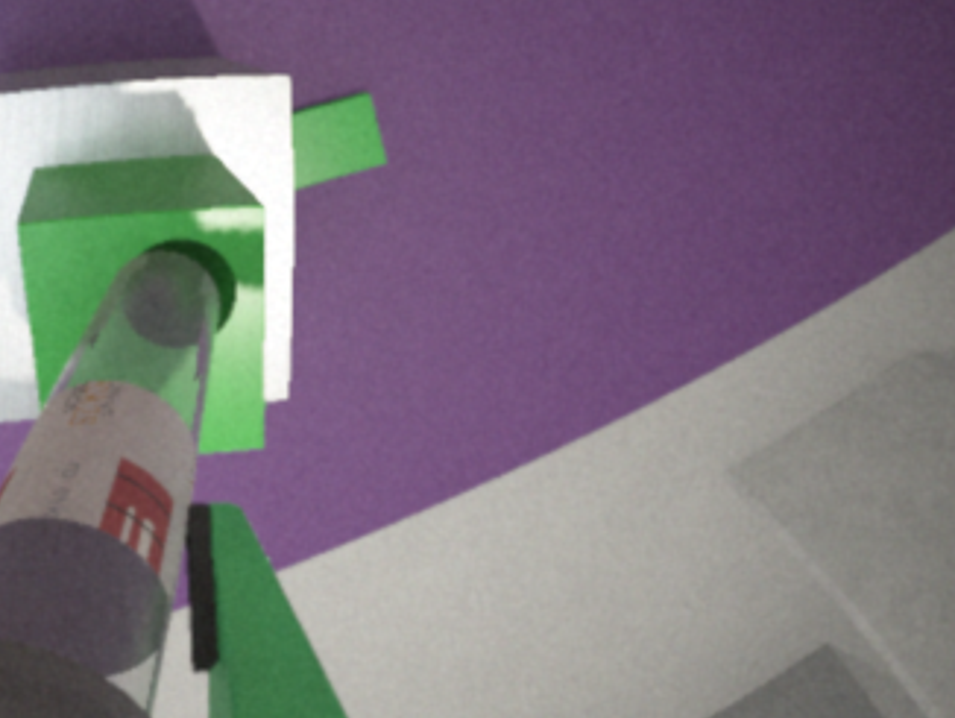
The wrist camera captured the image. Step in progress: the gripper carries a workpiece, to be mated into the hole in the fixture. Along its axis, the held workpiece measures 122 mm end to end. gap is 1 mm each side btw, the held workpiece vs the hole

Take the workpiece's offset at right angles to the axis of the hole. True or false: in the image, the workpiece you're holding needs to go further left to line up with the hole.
False

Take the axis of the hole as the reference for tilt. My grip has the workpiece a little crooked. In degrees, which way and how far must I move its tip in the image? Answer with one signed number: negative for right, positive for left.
11°

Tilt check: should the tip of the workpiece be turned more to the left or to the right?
left

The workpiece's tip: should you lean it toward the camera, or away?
toward

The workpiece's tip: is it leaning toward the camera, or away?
away
